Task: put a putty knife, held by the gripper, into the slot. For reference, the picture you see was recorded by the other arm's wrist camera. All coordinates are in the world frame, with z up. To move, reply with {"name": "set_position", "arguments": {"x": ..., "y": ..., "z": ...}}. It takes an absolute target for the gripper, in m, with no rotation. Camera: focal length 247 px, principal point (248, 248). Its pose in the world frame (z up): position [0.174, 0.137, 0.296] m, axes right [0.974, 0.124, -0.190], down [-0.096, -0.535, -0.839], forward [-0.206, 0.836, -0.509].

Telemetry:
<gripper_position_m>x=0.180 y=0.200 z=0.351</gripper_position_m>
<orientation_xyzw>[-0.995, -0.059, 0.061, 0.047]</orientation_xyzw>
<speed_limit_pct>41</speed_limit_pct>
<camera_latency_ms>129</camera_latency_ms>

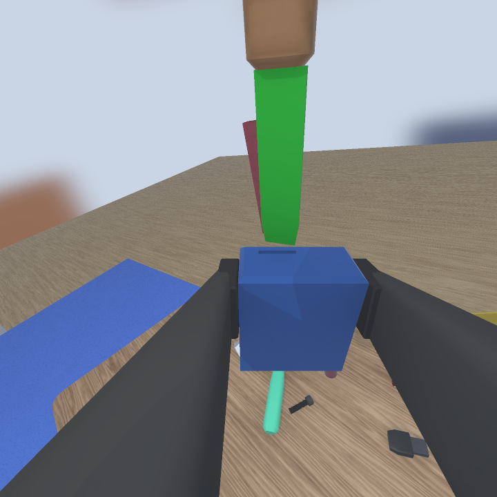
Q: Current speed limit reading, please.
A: 41%
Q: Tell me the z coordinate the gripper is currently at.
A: 0.351 m
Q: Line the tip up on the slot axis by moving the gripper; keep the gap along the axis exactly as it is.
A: {"name": "set_position", "arguments": {"x": 0.179, "y": 0.198, "z": 0.351}}
